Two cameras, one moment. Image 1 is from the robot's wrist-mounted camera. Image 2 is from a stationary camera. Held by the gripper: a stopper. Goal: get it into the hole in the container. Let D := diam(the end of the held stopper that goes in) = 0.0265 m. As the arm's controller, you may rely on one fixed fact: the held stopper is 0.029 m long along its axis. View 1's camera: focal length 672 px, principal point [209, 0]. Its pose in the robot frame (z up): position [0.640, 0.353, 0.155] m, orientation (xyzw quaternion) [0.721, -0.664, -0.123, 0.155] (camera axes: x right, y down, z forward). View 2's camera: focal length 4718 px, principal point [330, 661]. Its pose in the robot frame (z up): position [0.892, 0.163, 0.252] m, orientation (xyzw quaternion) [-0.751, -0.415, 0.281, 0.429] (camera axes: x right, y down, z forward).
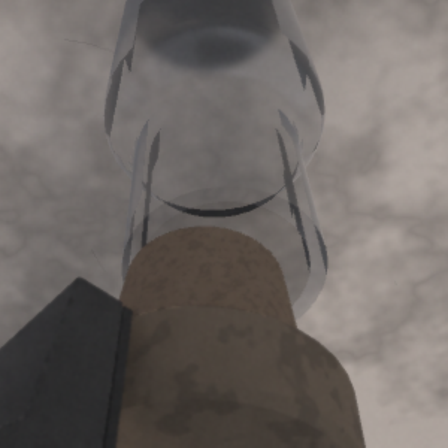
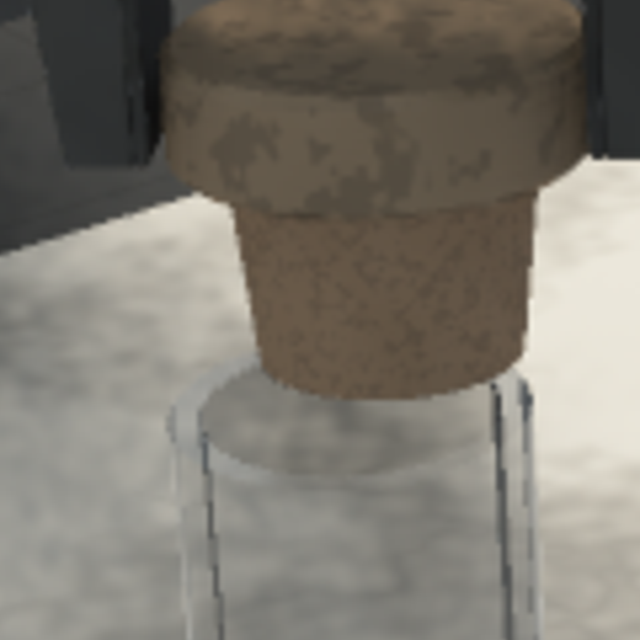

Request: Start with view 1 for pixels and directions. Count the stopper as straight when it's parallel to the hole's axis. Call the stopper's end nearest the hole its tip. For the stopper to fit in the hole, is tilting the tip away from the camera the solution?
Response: Yes
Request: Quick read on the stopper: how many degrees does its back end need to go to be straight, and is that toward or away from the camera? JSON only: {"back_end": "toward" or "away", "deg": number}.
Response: {"back_end": "toward", "deg": 2}
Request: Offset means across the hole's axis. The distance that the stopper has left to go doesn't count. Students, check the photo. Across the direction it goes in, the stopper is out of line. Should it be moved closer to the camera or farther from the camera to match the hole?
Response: Farther
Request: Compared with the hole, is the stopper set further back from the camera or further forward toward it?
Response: Further forward
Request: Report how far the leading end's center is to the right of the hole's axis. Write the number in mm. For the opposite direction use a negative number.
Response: -3.1
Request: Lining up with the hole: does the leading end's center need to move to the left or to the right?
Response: right
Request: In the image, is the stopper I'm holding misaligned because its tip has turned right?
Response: Yes
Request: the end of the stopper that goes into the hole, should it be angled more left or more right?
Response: left
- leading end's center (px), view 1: [205, 286]
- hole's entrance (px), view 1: [225, 270]
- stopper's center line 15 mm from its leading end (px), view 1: [203, 382]
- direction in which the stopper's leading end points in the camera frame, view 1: [0.01, -0.42, 0.91]
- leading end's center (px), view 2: [392, 350]
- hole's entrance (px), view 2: [350, 409]
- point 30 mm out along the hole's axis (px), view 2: [328, 89]
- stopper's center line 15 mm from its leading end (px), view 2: [383, 187]
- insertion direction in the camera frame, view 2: [0.06, 0.88, 0.47]
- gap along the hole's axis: 5.5 mm
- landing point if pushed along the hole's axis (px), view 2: [396, 407]
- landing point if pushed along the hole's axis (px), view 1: [204, 258]
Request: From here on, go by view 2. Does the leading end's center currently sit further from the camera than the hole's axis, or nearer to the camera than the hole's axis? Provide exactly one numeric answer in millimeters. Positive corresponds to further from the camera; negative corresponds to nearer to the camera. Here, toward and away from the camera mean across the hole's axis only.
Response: -0.2
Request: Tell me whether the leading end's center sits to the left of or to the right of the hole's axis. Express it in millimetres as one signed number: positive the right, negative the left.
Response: 4.0
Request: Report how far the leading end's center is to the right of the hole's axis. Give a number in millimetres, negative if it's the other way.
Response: 4.0
